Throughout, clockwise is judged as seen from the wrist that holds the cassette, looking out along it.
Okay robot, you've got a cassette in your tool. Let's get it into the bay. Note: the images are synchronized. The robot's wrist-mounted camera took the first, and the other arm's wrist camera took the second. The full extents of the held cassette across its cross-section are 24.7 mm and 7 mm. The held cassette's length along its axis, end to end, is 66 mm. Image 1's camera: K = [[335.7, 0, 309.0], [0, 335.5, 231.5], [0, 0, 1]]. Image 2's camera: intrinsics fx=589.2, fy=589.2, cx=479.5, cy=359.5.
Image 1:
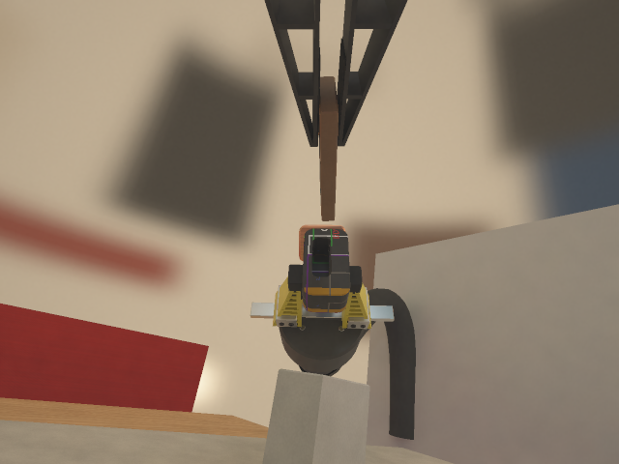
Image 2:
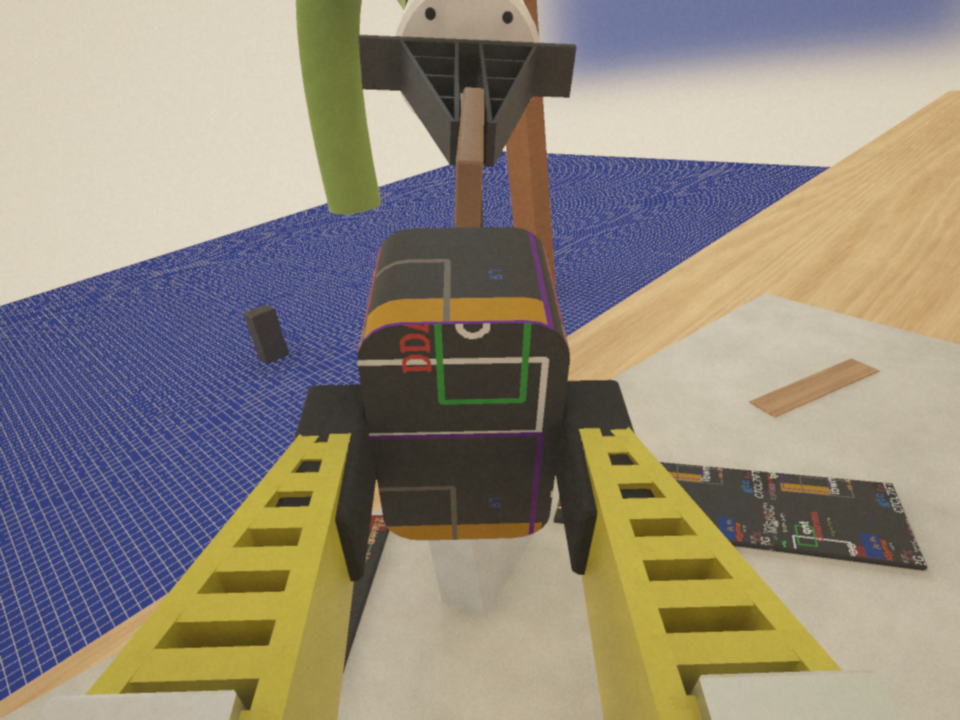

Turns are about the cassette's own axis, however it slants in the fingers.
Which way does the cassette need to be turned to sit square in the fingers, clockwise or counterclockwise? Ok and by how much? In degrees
0°
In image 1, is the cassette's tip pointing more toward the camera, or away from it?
Away
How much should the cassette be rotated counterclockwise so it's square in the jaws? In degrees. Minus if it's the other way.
0
